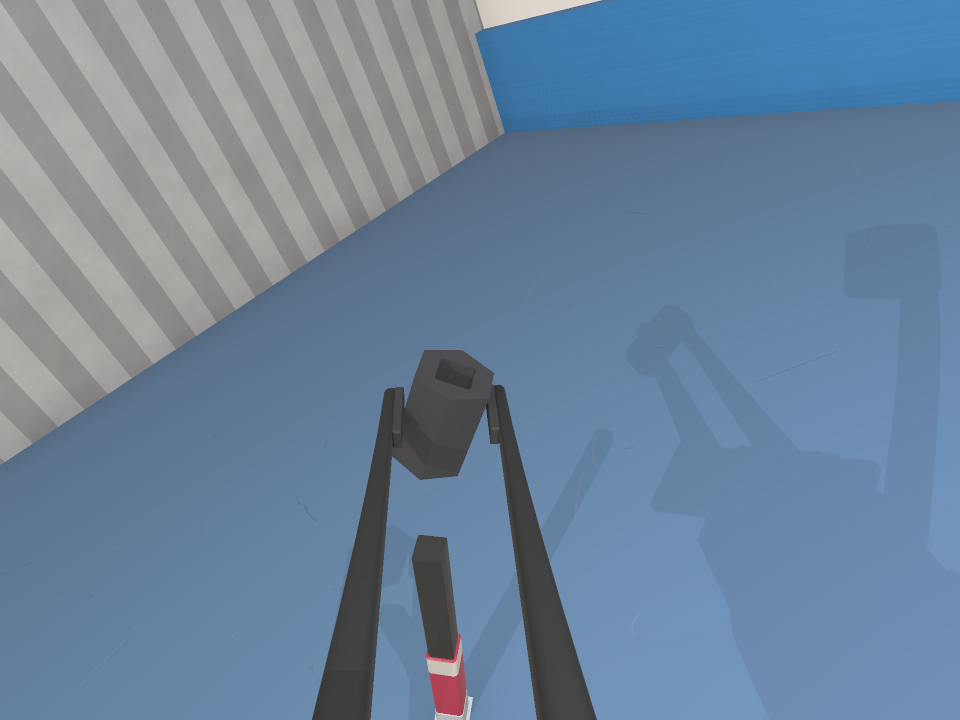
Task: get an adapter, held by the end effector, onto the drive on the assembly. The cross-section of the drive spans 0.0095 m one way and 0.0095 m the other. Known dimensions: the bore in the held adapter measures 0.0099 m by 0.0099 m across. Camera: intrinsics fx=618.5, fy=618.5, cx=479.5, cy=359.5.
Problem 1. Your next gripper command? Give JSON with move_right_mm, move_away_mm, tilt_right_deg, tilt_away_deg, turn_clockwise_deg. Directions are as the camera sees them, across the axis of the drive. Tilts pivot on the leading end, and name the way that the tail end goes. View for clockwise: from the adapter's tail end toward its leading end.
{"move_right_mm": -3.3, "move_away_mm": -8.9, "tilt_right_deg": -19, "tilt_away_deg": 2, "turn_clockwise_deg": 1}
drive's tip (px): [429, 548]
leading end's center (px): [427, 452]
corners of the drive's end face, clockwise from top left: [418, 534], [447, 537], [441, 563], [411, 560]
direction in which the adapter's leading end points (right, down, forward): [-0.29, 0.78, 0.56]
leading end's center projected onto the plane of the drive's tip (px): [436, 524]
